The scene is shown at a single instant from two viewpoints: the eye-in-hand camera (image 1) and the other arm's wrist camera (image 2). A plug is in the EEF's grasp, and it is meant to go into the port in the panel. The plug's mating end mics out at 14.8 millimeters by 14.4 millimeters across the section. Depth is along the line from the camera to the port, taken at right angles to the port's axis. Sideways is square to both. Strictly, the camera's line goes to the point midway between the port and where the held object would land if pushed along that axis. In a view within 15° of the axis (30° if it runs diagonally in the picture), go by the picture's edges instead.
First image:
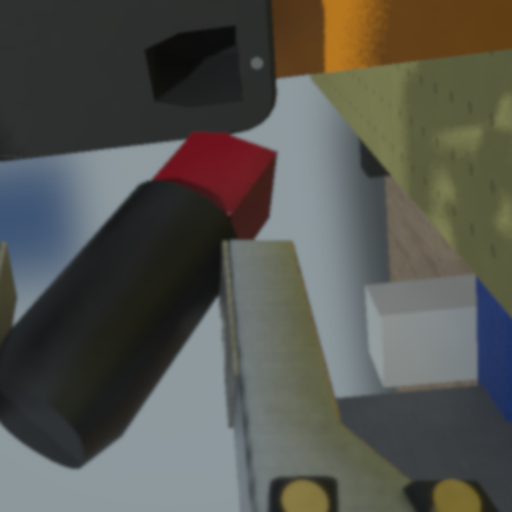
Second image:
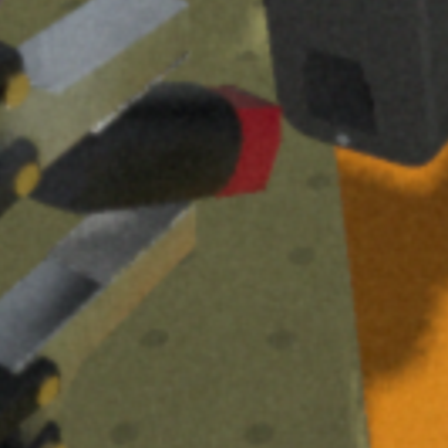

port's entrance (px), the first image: (194, 70)
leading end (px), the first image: (232, 169)
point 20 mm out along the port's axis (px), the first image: (198, 145)
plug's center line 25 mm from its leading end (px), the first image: (153, 270)
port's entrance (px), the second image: (337, 90)
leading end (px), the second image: (245, 135)
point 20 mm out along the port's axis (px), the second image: (272, 152)
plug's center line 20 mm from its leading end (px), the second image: (179, 141)
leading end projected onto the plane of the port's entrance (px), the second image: (288, 96)
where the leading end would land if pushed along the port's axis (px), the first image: (227, 121)
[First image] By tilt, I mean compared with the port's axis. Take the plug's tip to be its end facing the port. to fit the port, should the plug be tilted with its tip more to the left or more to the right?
left
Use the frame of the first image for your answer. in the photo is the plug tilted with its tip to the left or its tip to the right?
right
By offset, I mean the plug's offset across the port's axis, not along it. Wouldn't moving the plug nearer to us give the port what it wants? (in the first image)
Yes
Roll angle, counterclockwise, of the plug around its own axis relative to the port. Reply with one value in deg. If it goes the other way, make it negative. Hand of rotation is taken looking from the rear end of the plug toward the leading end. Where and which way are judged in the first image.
-9
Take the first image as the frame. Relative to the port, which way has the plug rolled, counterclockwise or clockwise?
clockwise
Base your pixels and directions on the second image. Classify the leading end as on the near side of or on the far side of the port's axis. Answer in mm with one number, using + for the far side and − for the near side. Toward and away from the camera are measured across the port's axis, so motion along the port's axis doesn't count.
+10.9
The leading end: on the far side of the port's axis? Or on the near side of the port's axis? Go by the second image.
far side
